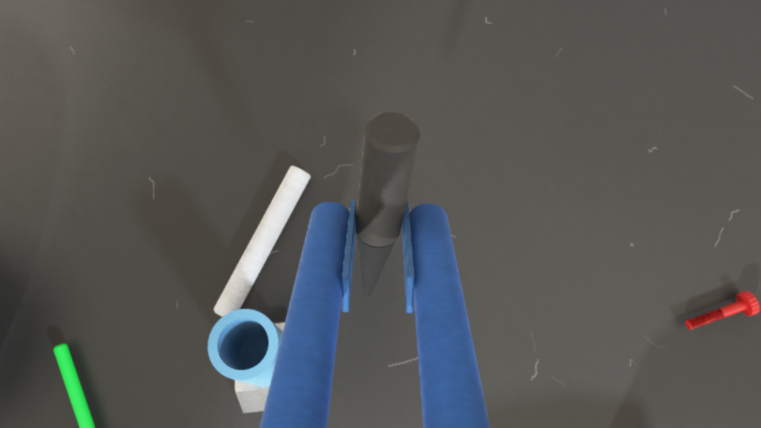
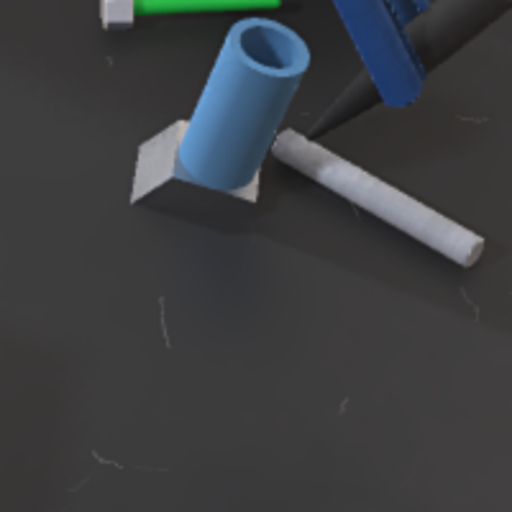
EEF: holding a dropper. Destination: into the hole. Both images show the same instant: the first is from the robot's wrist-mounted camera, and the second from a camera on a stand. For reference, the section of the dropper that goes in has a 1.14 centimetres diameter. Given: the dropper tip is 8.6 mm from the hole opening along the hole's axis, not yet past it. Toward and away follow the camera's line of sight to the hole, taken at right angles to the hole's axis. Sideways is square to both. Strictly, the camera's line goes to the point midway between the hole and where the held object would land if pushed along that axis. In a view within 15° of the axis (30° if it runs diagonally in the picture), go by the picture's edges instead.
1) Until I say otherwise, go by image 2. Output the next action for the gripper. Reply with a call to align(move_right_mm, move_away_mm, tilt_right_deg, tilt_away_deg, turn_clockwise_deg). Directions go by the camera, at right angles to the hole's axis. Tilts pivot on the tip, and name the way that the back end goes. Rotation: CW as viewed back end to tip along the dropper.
align(-19.0, 37.7, -19, 3, 0)
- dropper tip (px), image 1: (367, 293)
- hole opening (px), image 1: (243, 343)
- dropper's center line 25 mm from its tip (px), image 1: (374, 249)
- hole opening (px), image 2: (269, 47)
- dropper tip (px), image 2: (309, 138)
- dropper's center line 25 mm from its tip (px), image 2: (371, 87)
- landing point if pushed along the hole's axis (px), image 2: (297, 161)
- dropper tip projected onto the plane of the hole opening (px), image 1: (368, 298)
